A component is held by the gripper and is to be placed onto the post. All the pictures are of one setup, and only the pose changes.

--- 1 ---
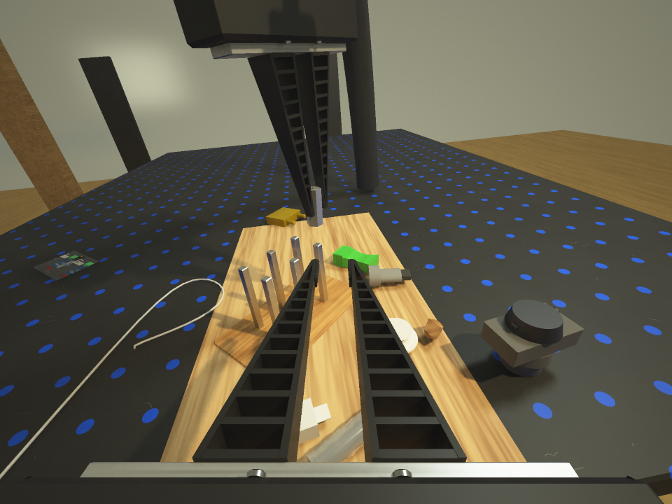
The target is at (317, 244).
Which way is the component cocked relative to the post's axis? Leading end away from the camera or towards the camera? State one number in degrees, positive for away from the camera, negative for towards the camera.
-2

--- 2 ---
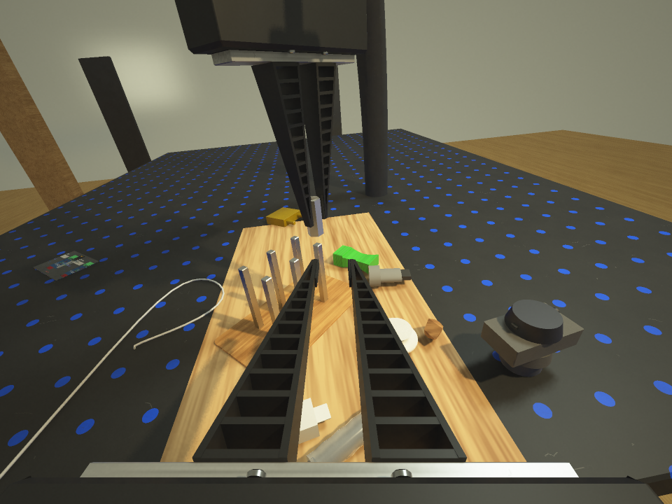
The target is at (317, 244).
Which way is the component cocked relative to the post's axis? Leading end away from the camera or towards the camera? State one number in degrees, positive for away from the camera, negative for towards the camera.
0

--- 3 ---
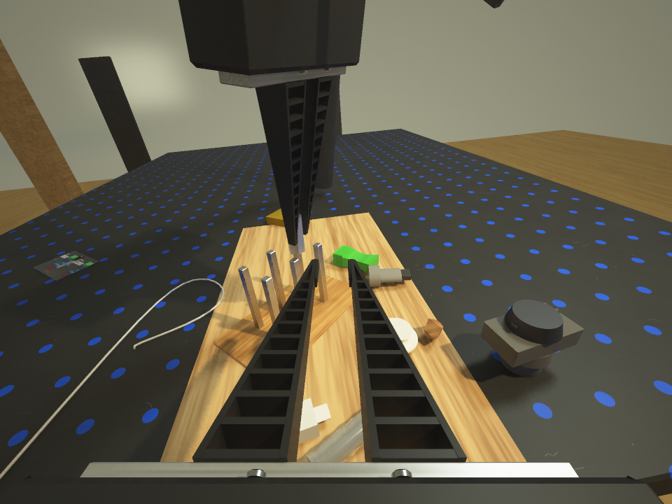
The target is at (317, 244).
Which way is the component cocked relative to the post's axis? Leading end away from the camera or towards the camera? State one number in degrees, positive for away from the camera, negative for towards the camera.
-1

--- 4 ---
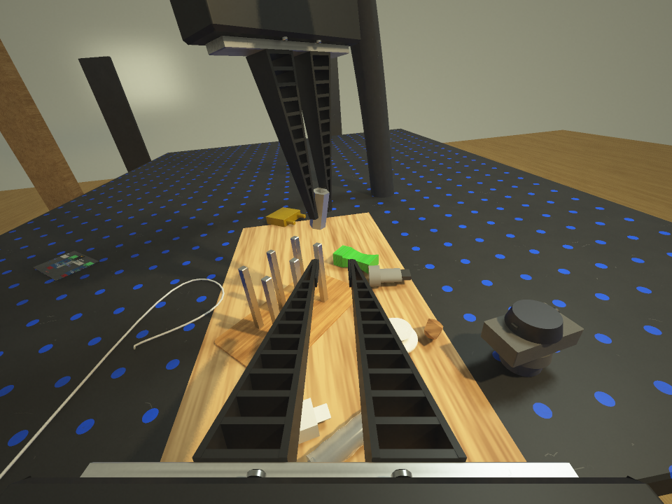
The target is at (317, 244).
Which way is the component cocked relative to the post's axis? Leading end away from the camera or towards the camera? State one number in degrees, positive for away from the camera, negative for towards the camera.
+7
